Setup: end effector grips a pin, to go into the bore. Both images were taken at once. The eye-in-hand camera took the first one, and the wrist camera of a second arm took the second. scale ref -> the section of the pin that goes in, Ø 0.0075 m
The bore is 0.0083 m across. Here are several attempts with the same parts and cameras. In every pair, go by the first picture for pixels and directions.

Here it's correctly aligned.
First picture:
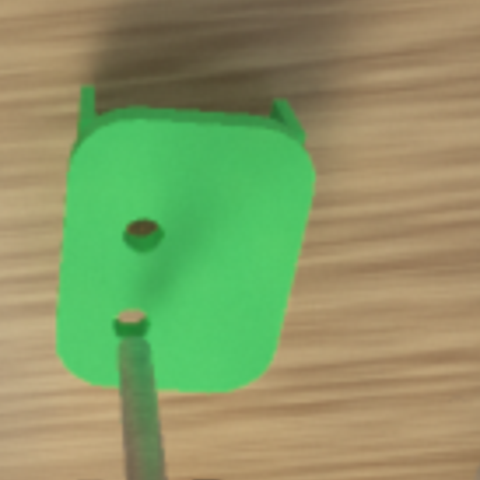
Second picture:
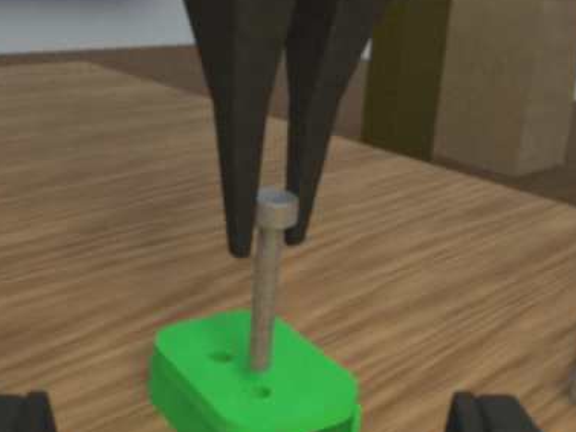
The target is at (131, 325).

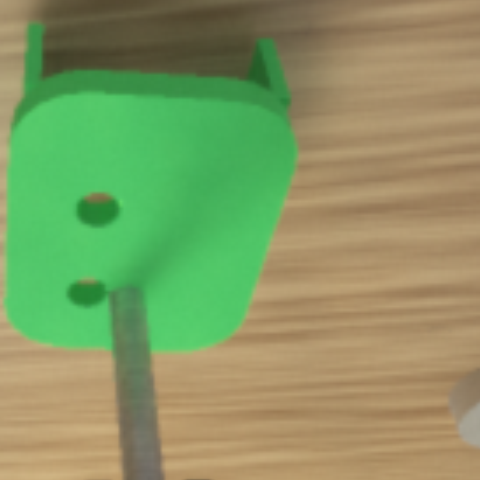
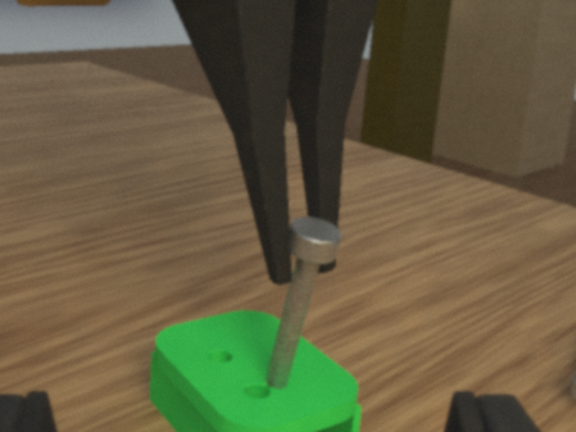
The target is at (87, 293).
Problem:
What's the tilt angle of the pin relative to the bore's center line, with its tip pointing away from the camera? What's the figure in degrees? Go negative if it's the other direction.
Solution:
-10.0
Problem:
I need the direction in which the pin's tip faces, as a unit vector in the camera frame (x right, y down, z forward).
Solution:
[-0.05, -0.81, 0.59]

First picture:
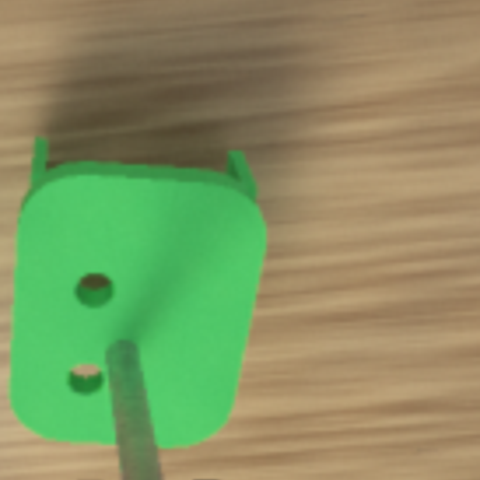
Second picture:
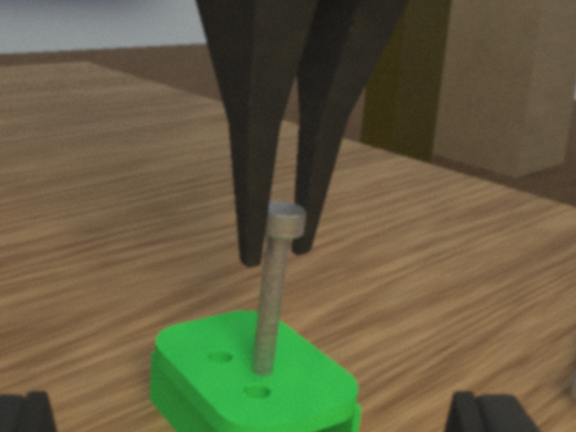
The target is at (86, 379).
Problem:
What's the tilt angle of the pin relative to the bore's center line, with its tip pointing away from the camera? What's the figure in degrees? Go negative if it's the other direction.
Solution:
-0.2
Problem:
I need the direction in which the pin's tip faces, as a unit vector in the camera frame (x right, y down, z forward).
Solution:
[-0.05, -0.46, 0.89]
